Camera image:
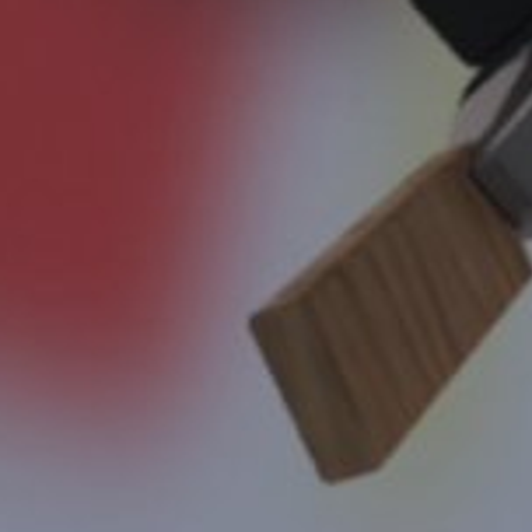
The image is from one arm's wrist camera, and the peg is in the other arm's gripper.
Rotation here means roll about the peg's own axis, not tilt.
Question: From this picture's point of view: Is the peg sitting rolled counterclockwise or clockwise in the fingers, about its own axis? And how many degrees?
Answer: 18° clockwise
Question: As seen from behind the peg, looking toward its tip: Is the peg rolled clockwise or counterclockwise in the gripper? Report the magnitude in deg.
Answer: 18° counterclockwise
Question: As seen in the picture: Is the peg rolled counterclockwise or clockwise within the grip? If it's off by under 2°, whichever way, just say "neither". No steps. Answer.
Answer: Clockwise
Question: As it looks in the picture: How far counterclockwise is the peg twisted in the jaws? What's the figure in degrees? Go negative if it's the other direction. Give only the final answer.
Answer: -18
